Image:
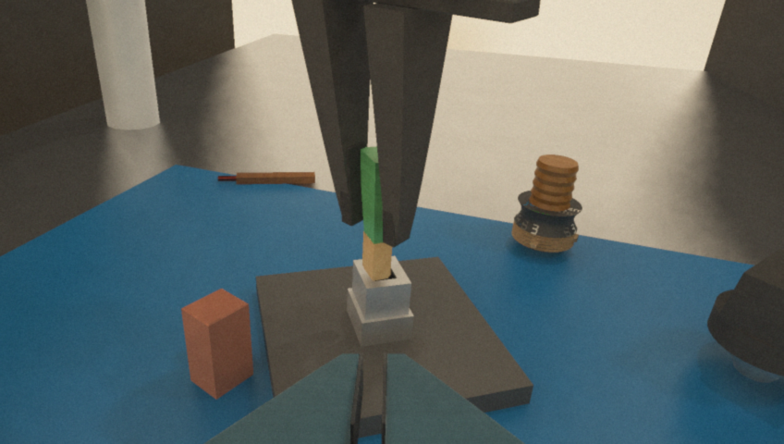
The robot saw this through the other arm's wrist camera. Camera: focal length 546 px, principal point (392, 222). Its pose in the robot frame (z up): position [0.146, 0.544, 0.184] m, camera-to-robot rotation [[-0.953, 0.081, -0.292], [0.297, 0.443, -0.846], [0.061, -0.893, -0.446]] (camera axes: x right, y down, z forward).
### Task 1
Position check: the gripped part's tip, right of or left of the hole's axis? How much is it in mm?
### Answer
2.6 mm left
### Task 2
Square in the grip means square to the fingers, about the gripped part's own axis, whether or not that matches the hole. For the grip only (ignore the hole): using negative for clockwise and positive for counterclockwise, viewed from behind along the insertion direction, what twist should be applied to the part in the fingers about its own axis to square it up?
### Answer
24°
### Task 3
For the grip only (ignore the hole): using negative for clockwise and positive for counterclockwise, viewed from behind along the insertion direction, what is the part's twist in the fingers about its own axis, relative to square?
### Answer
-24°
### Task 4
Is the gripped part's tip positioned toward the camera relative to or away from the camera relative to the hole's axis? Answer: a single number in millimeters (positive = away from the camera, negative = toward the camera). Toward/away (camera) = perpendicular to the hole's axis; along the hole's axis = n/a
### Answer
-6.9
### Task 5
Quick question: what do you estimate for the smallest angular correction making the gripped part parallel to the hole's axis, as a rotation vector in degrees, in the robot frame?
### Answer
[0, 0, 0]
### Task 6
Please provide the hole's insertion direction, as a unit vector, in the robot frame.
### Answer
[0.00, 0.00, -1.00]
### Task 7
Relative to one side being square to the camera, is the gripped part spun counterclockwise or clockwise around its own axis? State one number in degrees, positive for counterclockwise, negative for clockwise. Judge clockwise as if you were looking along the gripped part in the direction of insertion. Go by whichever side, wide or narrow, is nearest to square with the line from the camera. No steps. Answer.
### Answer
24
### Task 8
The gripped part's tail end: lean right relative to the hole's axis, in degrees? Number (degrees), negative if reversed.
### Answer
0
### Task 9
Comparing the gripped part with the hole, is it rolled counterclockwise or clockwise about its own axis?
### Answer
counterclockwise
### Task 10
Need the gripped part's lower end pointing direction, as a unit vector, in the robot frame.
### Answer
[0.00, 0.01, -1.00]
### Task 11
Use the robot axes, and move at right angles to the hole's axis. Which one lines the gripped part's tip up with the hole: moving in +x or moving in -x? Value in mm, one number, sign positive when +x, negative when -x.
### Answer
-4.6
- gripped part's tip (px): (375, 273)
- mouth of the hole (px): (381, 271)
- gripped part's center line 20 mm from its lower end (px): (377, 236)
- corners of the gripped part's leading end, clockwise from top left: (364, 269), (378, 266), (387, 278), (372, 280)
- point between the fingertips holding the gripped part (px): (374, 229)
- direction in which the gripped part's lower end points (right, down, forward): [-0.06, 0.90, 0.44]
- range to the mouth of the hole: 26.8 cm
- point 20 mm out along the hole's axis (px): (383, 235)
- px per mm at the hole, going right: 2.0
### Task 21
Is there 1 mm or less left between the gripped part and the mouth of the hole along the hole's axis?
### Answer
no
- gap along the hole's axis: 2.8 mm
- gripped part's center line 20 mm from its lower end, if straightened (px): (377, 236)
